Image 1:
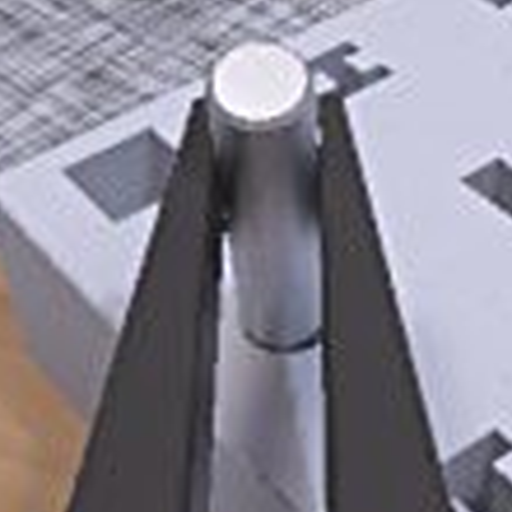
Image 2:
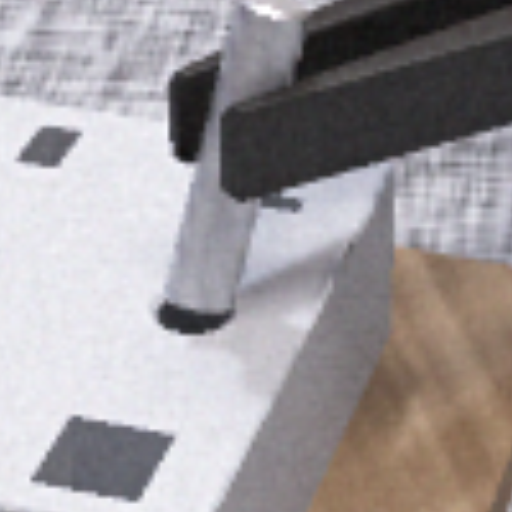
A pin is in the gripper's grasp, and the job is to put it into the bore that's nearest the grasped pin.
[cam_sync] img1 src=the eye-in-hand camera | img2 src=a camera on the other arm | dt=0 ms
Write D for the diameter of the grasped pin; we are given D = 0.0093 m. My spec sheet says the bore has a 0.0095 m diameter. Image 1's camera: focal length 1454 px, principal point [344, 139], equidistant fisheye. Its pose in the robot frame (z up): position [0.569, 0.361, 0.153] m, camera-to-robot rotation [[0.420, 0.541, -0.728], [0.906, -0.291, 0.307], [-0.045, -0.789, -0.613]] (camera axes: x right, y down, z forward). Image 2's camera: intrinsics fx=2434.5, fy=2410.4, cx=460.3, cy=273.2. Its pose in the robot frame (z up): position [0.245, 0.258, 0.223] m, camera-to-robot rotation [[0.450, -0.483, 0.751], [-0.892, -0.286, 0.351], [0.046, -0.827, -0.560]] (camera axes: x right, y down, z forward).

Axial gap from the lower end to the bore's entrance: 1.4 mm
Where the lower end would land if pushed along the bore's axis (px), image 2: [197, 310]
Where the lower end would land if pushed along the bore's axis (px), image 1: [283, 319]
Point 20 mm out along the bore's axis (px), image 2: [190, 178]
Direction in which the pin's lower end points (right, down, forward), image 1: [0.01, 0.56, 0.83]
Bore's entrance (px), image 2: [192, 309]
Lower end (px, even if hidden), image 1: [282, 310]
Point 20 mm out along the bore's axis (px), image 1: [274, 173]
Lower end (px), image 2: [197, 301]
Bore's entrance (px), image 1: [289, 316]

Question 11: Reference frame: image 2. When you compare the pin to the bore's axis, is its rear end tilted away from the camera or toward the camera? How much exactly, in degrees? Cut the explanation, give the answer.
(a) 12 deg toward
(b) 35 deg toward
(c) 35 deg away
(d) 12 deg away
d

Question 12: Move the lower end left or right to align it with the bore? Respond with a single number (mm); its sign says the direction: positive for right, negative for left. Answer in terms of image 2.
-0.6

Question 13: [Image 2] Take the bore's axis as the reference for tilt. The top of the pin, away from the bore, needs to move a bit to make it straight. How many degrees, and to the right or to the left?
14° to the left

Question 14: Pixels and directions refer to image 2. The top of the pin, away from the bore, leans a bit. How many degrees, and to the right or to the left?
14° to the right
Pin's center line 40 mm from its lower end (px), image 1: [260, 91]

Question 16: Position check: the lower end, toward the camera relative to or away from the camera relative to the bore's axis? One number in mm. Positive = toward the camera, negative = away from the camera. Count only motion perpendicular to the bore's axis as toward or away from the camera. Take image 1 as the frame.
+0.3
